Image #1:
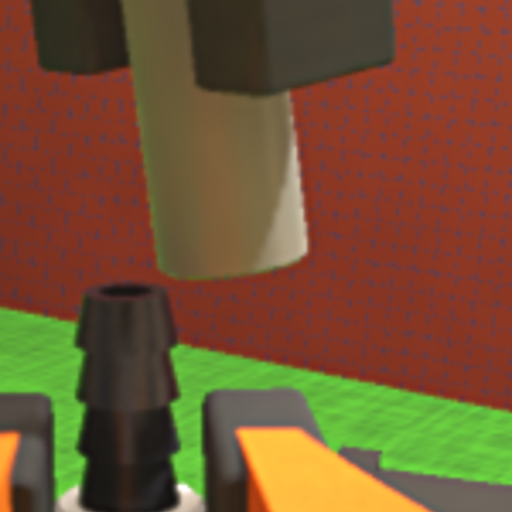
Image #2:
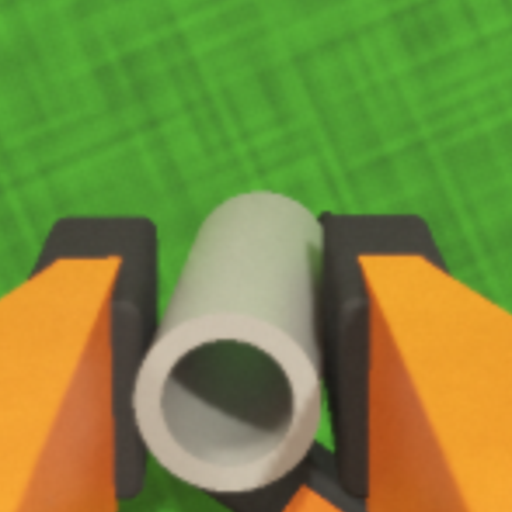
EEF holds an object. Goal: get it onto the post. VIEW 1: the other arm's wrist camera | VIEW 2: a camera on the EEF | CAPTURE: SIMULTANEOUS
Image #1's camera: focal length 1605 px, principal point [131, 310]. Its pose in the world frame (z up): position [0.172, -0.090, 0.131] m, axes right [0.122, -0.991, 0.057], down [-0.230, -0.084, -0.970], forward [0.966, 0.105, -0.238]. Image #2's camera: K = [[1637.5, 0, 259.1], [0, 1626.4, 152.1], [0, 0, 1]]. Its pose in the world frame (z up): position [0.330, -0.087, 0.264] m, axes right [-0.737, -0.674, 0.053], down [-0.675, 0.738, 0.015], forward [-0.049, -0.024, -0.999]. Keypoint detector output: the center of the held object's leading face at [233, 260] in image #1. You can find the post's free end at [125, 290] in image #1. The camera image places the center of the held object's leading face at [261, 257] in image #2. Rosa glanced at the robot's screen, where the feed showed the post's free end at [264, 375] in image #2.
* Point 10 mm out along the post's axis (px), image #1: [123, 176]
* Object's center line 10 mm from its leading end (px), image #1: [219, 152]
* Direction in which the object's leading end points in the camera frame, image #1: [0.14, 0.96, 0.24]
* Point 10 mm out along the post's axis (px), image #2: [265, 398]
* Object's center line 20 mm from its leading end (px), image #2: [249, 311]
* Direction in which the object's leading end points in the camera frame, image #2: [0.06, -0.17, 0.98]
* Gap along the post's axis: 1 mm
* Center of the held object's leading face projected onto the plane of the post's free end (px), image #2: [261, 256]
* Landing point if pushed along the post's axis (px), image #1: [233, 270]
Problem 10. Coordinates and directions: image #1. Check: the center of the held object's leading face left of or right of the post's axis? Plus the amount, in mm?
10 mm right
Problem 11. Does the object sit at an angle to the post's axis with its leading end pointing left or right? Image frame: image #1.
Right
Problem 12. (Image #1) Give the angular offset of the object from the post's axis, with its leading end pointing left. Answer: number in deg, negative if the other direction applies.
-6.9
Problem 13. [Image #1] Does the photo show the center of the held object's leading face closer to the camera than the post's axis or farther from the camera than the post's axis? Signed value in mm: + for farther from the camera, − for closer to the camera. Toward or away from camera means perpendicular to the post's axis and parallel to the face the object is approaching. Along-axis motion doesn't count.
8
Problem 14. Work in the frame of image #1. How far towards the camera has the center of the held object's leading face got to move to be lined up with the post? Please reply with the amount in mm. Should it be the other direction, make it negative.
8
